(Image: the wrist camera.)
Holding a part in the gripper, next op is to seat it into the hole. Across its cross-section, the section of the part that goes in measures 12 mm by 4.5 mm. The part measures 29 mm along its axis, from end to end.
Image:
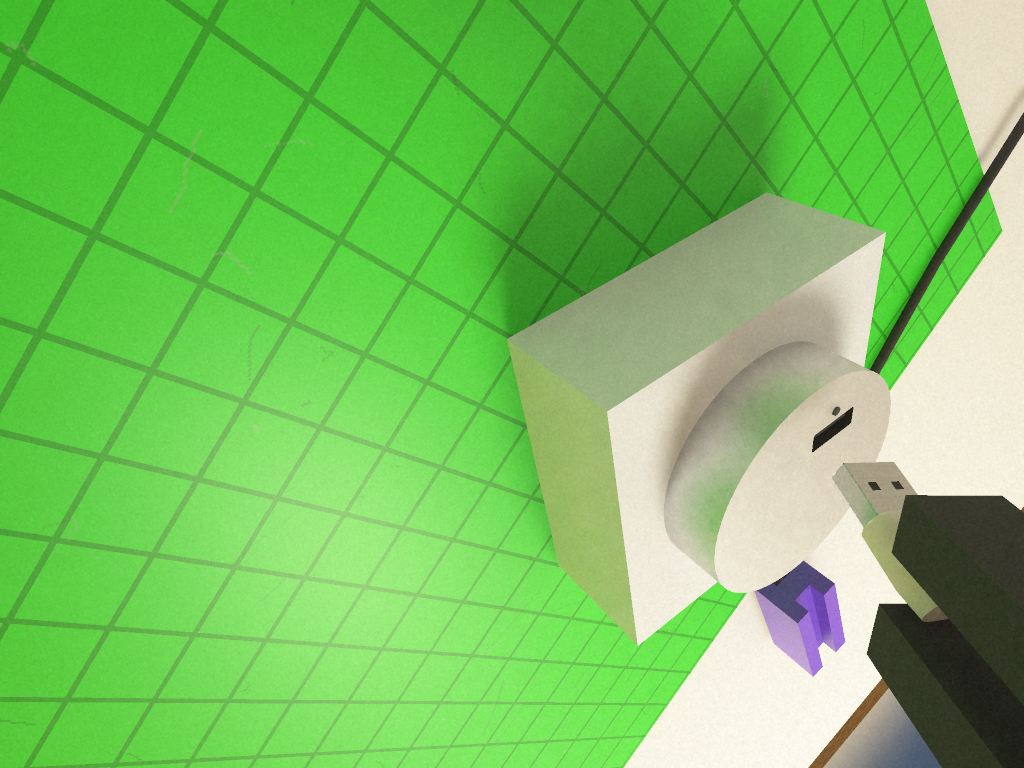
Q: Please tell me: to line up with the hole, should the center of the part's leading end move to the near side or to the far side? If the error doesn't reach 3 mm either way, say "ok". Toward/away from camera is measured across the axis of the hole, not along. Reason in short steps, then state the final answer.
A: Tip at (862,469), hole at (832,429)
Gap along the axis ≈ 11.9 mm
Pushed straight in, it lands at (809,437)
Its miss has a component of 15.1 px to the near side
Scale that way ≈ 2.08 px/mm
Offset = 15.1 / 2.08 = 7.3 mm
Answer: far side

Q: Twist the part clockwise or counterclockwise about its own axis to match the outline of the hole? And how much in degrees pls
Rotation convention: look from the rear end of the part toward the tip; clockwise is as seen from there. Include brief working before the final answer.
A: Across its tip, its midline runs from (856,476) to (869,461)
Matched to the hole, that would run from (859,475) to (865,462)
So it's rolled about 20° clockwise
Answer: 20° counterclockwise

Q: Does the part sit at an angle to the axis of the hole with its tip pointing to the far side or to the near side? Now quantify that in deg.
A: 10° to the far side

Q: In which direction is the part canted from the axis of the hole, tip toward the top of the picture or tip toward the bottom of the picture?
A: up

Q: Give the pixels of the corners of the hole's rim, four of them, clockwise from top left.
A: (813,436), (853,405), (851,423), (811,453)

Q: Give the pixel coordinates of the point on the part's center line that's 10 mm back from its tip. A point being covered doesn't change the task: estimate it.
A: (891,512)

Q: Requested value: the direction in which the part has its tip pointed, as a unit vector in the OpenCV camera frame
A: [-0.21, -0.71, 0.67]

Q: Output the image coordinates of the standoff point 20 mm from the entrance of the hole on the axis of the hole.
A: (924,481)

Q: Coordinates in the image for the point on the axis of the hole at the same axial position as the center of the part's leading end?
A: (885,459)
